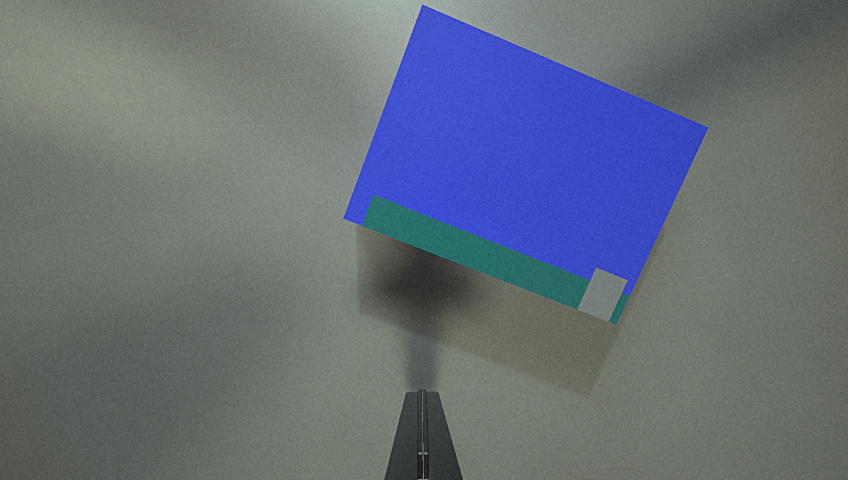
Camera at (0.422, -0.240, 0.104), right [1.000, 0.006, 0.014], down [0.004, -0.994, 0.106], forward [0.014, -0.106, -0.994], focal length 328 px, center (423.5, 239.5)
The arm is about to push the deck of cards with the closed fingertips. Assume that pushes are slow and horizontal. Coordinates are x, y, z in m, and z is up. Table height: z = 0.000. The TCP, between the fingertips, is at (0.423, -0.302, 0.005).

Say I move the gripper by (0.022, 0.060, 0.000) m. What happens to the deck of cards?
It slides along with almost no turn.

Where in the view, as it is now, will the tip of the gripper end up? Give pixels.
(494, 211)

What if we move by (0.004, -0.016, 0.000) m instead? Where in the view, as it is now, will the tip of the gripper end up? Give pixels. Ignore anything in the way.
(434, 446)
